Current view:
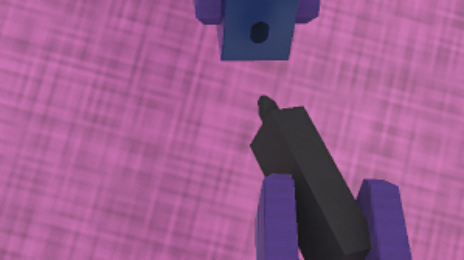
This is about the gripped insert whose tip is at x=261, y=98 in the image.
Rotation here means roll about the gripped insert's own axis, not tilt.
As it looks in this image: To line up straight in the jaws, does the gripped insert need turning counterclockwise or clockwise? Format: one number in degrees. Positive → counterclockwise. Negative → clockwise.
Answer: 15
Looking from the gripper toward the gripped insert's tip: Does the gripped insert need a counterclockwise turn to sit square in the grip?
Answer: Yes
